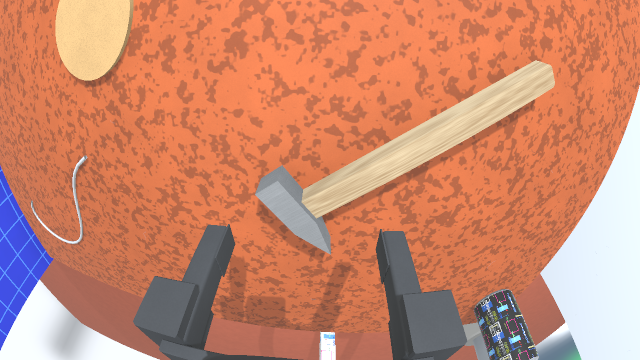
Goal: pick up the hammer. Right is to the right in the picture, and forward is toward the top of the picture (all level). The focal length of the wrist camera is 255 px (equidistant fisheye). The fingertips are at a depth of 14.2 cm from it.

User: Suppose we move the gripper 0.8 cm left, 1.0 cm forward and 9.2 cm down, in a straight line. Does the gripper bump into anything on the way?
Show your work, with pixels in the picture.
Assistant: Path of the gripper's tip: (303, 238) to (301, 149)
Height above the table: 5.3 cm to -3.9 cm
After 3.9 cm, a finger hits the hammer at (366, 192).
Answer: Yes.

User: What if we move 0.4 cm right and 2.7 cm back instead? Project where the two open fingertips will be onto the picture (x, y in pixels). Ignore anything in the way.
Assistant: (248, 262) and (378, 267)

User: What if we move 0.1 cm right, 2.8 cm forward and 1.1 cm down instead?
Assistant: (229, 185) and (383, 188)

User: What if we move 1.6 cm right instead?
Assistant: (258, 235) and (403, 238)

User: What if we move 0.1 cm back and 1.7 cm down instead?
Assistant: (240, 216) and (373, 220)
